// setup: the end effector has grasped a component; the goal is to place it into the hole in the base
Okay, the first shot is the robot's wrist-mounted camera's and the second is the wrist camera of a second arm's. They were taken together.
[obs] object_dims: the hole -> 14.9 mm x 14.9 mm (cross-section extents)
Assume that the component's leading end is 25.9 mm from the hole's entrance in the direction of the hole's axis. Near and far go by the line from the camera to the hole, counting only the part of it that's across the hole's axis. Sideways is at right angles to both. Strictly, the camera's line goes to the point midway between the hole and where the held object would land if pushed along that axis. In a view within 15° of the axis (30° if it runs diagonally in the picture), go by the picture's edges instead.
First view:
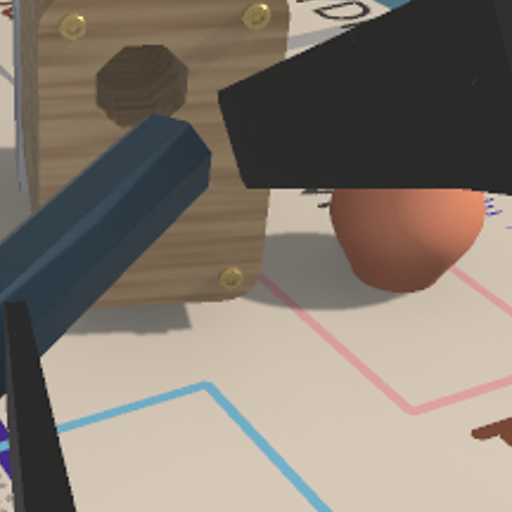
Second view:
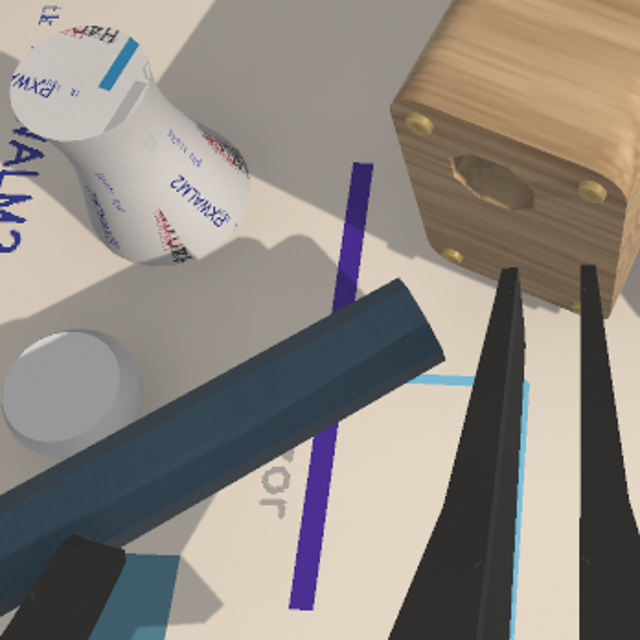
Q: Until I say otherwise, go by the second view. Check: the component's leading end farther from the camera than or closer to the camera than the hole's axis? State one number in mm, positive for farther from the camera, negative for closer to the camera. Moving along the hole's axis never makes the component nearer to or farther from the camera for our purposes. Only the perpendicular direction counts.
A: -0.8
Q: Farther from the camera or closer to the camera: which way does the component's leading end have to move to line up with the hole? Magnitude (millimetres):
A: 0.8 mm farther
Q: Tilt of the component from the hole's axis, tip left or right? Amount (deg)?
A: 33° right
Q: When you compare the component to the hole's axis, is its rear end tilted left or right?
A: left
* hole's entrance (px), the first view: [141, 87]
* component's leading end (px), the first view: [167, 158]
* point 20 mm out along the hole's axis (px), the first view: [159, 145]
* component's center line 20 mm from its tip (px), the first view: [102, 219]
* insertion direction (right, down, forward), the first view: [0.00, -0.59, 0.80]
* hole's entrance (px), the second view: [492, 183]
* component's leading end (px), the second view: [422, 318]
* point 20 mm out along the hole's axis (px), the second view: [438, 287]
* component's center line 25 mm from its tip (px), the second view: [273, 402]
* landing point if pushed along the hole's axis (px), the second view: [493, 181]
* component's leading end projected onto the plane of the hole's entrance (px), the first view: [143, 83]
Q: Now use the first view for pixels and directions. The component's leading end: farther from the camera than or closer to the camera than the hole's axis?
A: closer
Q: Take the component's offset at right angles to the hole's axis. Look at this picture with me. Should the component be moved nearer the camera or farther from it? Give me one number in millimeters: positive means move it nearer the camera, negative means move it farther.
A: -0.7 mm
